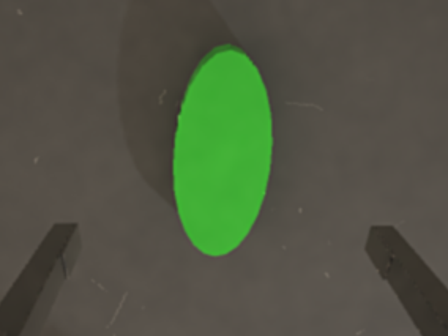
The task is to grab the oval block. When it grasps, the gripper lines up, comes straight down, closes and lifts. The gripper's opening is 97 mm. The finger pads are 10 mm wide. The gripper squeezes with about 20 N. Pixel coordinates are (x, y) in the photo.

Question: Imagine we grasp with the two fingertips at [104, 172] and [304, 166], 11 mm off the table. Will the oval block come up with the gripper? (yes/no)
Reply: yes
